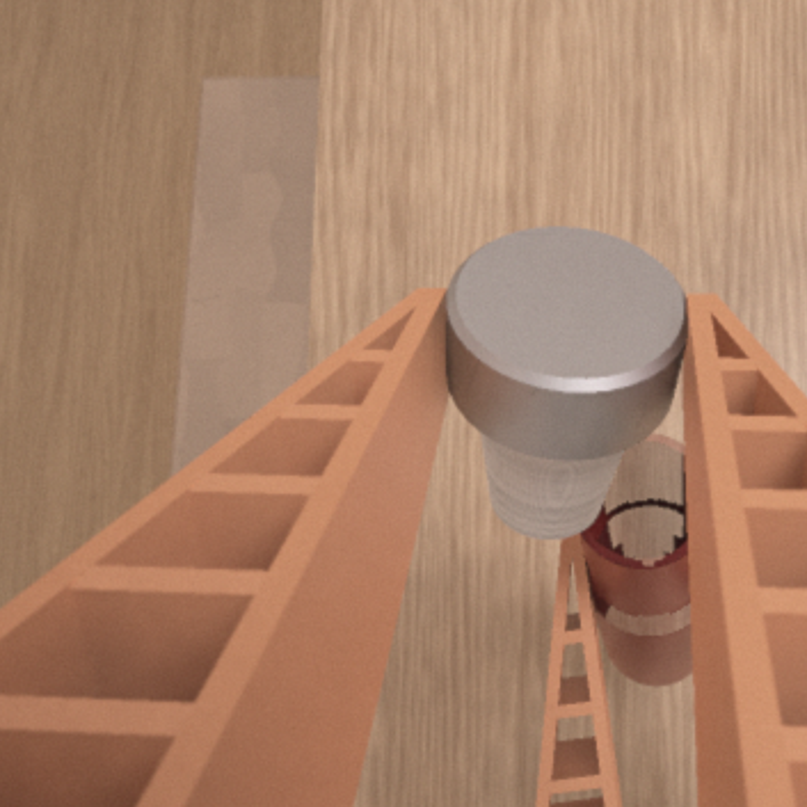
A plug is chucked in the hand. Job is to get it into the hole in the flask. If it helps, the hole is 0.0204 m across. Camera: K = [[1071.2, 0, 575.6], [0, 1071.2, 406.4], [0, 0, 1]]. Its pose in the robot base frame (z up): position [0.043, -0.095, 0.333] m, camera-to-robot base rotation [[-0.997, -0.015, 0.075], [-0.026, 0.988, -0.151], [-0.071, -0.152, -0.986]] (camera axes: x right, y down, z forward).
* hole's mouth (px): (642, 498)
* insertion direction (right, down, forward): [0.09, 0.39, 0.92]
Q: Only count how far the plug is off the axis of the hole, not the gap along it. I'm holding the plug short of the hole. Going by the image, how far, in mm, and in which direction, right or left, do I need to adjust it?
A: 13.9 mm, right
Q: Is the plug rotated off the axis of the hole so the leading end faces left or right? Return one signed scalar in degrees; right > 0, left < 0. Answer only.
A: -14.2
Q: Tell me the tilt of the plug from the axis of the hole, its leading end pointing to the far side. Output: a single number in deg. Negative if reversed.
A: -18.1
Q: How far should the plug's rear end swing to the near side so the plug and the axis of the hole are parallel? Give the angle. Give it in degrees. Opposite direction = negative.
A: +18.1
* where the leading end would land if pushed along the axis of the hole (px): (565, 548)
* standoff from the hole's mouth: 28.0 mm
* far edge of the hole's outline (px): (628, 441)
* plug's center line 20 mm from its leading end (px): (558, 393)
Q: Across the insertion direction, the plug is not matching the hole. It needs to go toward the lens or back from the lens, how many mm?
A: Back from the lens, 5.4 mm.
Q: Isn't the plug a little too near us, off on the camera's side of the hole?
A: Yes
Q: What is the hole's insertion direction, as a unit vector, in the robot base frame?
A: [-0.03, 0.24, -0.97]
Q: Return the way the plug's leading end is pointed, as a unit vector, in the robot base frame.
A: [0.14, 0.57, -0.81]
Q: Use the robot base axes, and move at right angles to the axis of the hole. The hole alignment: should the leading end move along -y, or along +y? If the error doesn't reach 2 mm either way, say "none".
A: -y
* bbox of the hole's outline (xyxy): [580, 440, 704, 559]
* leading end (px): (546, 493)
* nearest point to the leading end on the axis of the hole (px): (636, 436)
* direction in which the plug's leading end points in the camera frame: [-0.10, 0.68, 0.73]
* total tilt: 22.9°
